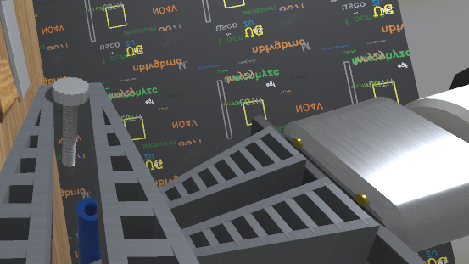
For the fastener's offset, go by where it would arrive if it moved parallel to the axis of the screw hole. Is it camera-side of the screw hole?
Yes.
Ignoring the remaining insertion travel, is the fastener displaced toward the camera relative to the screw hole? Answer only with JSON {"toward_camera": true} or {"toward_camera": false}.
{"toward_camera": true}
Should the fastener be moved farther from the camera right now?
Yes
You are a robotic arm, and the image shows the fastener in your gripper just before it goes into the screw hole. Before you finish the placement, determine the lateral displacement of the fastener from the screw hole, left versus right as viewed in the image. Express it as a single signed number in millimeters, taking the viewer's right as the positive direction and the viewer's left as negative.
-7 mm
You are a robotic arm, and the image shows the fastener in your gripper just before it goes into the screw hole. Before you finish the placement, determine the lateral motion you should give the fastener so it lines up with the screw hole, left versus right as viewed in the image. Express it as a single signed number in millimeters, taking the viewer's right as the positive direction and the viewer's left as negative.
+7 mm
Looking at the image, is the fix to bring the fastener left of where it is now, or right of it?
The fix is to bring it right.
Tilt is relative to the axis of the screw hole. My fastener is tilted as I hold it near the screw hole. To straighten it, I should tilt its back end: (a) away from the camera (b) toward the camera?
b
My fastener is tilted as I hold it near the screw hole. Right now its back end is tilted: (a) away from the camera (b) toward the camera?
a
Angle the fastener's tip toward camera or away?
away
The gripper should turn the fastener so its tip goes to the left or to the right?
So the tip goes to the right.
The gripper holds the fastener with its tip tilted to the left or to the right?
The tip is tilted to the left.
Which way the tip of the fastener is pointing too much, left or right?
It points too much to the left.
